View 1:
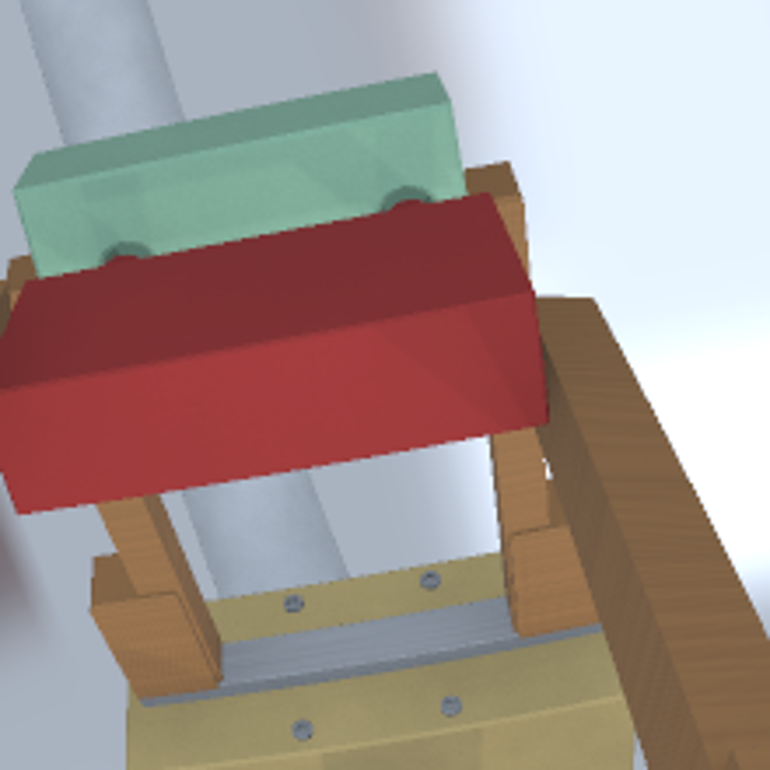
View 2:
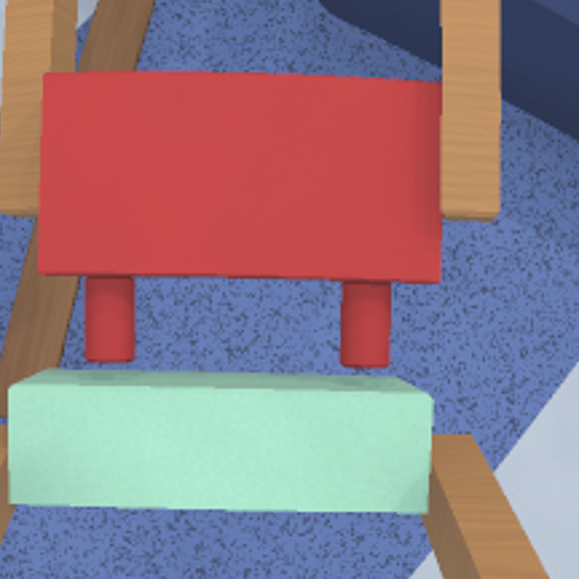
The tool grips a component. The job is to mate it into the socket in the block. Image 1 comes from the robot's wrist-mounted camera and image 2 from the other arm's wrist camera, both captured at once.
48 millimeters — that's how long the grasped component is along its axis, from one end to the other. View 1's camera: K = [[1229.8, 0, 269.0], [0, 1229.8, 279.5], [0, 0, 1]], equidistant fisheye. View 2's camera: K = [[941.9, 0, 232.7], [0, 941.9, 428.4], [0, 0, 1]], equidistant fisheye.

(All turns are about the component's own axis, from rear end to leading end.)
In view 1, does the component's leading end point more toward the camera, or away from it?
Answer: away
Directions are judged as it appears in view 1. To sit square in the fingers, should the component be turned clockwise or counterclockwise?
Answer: clockwise
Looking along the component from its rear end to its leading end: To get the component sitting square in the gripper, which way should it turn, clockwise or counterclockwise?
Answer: clockwise
